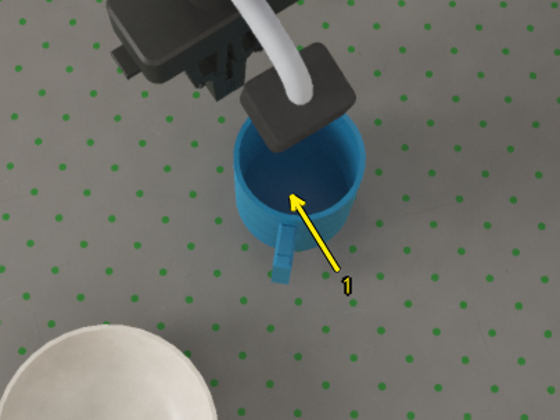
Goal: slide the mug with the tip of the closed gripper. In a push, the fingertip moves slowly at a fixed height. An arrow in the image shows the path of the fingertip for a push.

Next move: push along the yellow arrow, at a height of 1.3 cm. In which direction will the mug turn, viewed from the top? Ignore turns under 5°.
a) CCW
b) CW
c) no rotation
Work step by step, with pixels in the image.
The push goes from (337, 269) to (292, 196).
In the image, it goes mostly up.
The center of mass is at (294, 188). Projected to the push's height, it's at (293, 197).
The push's line passes through the center of mass.
Pushing up, through the center of mass, slides it with almost no turn.
Answer: c
